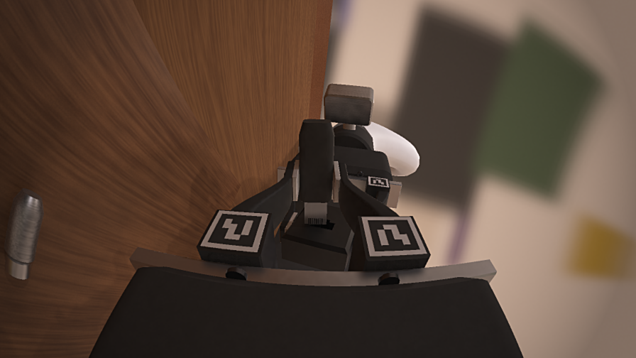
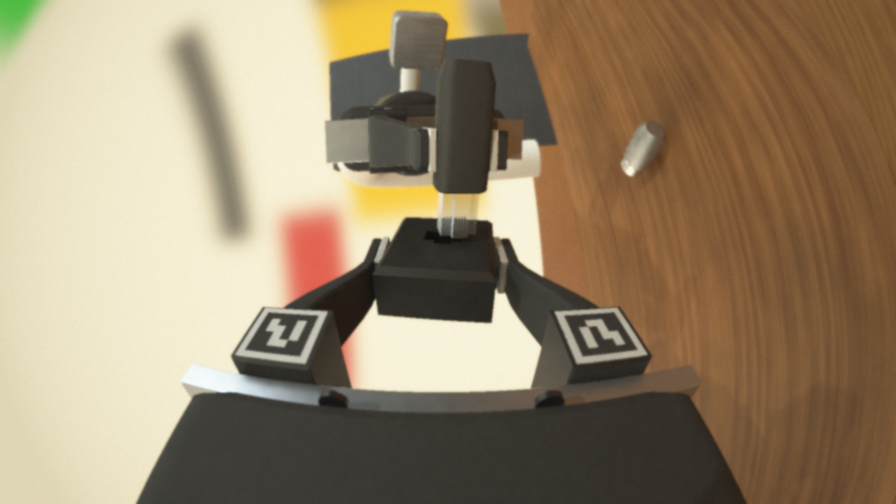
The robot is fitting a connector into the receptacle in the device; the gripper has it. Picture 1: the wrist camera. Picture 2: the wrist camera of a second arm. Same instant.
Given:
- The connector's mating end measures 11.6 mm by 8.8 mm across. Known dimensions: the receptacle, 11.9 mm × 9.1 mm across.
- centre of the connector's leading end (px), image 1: (315, 221)
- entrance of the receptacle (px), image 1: (323, 224)
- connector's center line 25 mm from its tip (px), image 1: (316, 179)
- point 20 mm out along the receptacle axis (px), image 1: (326, 192)
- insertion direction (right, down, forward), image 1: [-0.06, 0.92, 0.39]
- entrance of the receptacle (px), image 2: (443, 236)
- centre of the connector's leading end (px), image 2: (456, 231)
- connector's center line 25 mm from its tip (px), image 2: (461, 157)
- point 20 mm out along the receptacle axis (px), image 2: (443, 177)
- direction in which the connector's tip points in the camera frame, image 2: [-0.05, 0.89, 0.45]
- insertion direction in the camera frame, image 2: [0.00, 0.89, 0.45]
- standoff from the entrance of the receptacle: 1.6 mm
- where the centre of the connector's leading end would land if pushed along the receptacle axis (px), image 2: (456, 235)
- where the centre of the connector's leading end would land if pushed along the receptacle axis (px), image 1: (315, 223)
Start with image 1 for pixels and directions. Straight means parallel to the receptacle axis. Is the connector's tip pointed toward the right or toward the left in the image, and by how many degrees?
Toward the right, 2.7°
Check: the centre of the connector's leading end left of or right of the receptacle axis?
left
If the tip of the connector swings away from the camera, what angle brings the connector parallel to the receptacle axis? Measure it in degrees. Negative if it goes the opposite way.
0.0
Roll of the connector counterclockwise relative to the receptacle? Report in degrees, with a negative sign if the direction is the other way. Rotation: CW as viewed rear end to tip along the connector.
16.4
